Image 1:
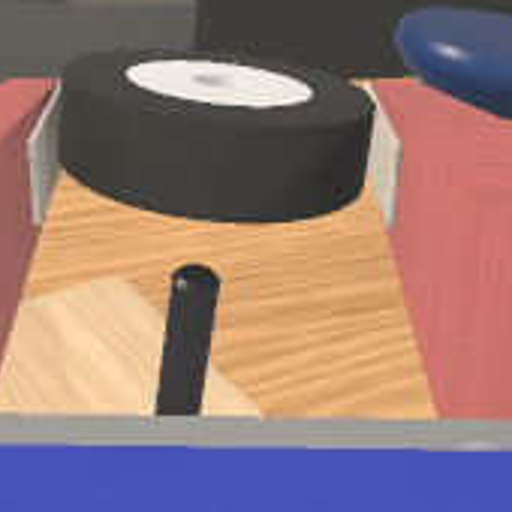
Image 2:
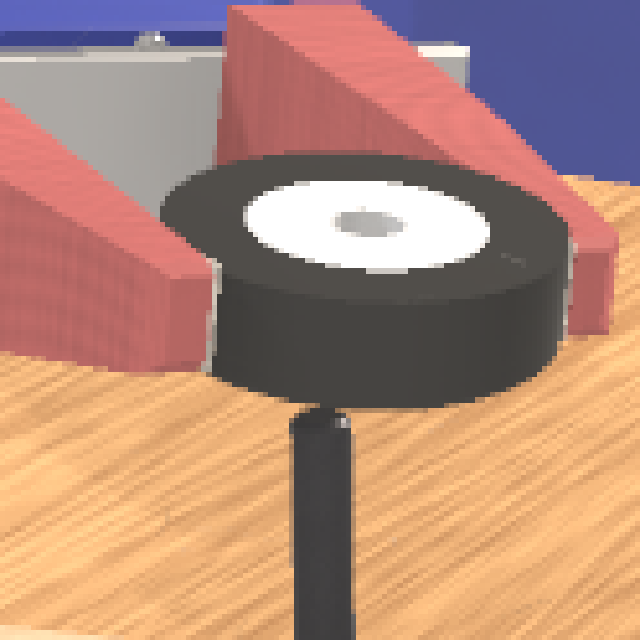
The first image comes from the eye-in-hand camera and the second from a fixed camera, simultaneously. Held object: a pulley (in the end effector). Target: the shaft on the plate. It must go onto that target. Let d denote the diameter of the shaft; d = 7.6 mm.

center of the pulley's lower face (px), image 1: (210, 166)
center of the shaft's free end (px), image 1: (196, 273)
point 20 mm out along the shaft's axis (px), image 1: (213, 158)
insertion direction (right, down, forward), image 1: [-0.13, 0.93, 0.34]
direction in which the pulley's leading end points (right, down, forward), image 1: [-0.11, 0.97, 0.23]
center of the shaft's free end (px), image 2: (320, 415)
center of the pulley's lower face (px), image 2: (360, 329)
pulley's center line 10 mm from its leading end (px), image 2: (365, 254)
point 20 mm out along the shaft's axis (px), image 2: (318, 263)
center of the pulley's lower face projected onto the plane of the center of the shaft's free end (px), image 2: (361, 436)
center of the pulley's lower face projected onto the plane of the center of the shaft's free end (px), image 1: (199, 242)
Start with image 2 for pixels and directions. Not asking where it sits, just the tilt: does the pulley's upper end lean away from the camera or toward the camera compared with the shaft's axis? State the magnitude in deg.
toward, 5°
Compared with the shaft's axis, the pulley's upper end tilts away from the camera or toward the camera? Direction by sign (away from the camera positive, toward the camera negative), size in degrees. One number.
-5
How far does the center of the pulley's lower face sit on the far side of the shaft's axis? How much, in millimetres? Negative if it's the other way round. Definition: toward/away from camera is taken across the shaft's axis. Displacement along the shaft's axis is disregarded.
-8.5
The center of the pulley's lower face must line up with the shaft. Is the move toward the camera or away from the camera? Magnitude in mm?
away, 8.5 mm
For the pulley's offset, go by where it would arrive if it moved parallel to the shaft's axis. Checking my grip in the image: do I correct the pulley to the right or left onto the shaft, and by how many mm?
Left, 4.9 mm
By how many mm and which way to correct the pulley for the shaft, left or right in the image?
4.9 mm left
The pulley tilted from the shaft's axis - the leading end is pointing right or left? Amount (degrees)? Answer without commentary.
left, 5°
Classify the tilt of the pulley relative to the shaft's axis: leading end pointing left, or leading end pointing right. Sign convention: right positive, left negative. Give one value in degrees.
-5
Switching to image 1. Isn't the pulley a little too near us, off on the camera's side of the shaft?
No
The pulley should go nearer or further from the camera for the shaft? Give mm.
Nearer, 9.8 mm.
